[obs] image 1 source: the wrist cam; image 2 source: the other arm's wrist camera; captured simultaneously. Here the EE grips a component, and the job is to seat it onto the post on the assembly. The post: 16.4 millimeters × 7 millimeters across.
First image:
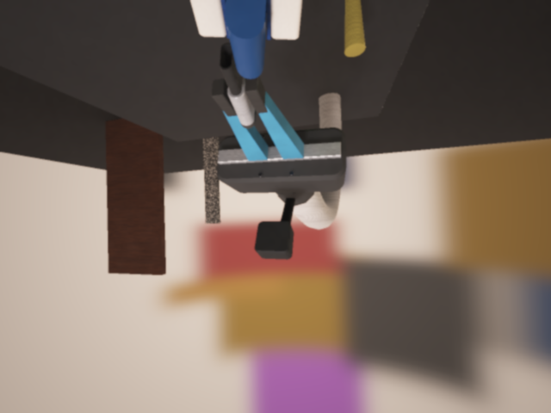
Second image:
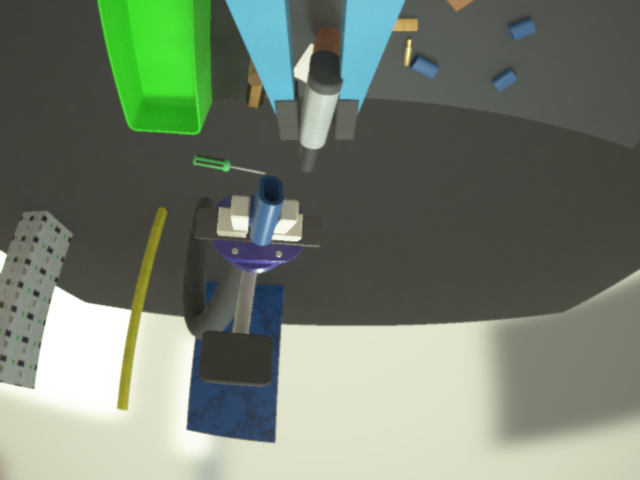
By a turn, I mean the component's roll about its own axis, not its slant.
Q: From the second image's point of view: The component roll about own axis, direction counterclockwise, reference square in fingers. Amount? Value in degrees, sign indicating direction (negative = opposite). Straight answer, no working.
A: 3
